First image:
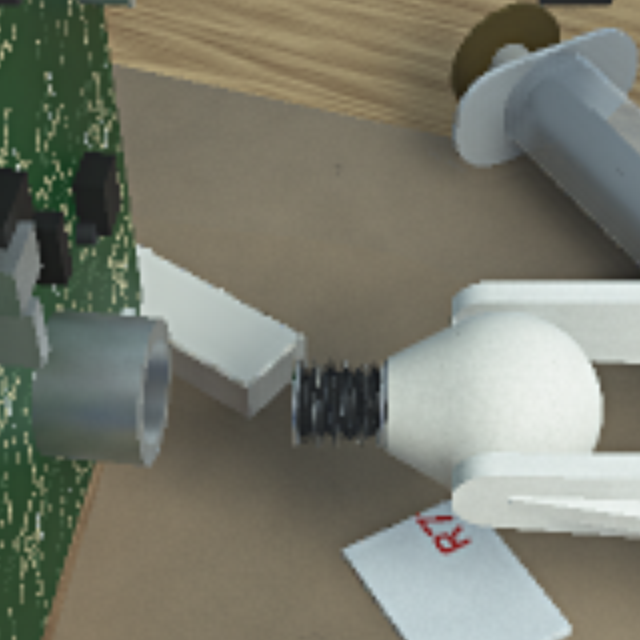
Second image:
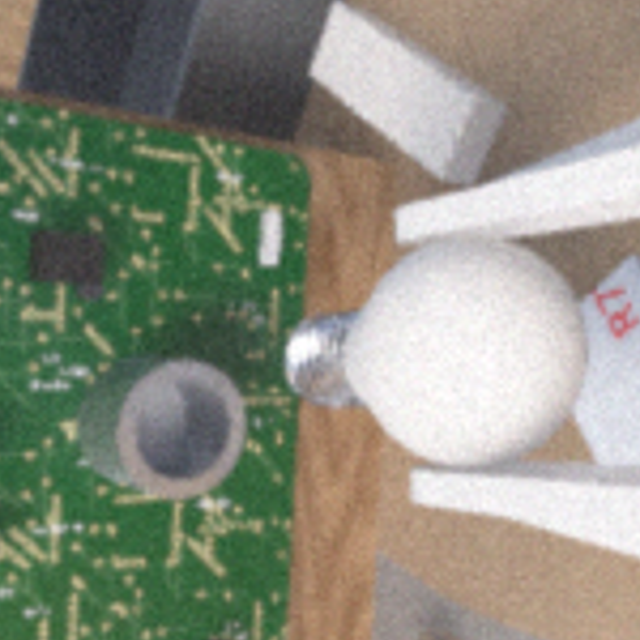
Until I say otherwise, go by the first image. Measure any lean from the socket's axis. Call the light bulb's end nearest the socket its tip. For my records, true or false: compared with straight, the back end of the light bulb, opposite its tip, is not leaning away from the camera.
False
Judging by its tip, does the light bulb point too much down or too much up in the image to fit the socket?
down
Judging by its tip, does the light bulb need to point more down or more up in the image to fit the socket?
up
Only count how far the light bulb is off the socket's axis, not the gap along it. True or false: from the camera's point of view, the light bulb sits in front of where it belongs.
False
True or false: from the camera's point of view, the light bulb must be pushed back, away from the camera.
False
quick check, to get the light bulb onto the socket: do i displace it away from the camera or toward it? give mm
toward the camera, 17.3 mm
